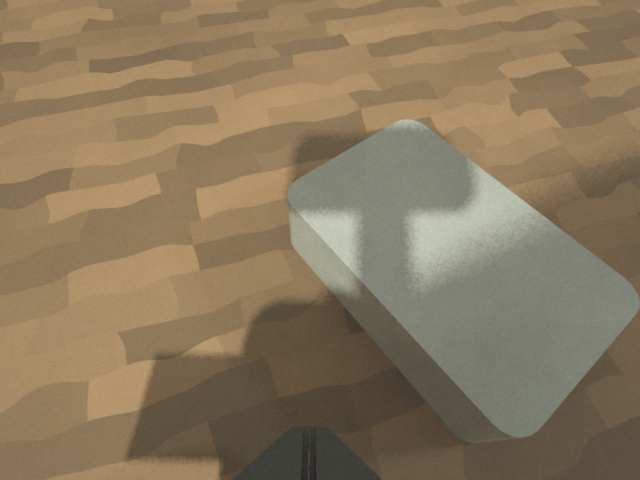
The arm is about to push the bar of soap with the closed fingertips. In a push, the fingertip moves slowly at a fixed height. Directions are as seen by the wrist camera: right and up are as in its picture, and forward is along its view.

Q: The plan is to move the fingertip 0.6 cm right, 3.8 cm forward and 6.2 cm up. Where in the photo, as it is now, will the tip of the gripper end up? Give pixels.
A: (330, 197)

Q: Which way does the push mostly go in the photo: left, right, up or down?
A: up

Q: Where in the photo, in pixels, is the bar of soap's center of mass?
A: (437, 261)

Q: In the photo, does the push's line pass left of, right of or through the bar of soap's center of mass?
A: Left of it

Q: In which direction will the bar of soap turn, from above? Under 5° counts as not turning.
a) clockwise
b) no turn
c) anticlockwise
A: a
